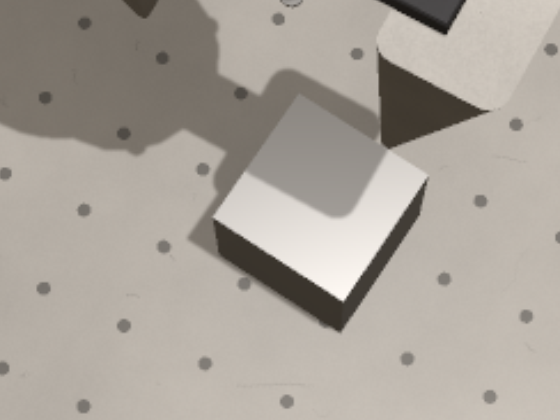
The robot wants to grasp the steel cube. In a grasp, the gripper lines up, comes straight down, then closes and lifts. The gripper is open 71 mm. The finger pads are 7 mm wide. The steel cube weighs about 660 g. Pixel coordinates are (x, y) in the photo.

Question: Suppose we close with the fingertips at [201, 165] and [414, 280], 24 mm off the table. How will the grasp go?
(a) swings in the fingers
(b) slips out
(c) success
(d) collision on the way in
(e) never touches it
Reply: c
